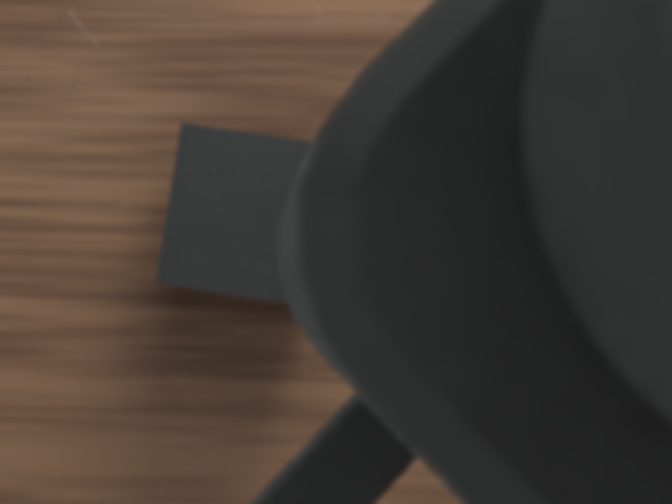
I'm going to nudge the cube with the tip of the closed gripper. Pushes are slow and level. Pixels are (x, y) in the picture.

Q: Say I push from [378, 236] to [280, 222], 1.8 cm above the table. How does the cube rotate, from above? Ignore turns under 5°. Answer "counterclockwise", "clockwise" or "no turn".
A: no turn
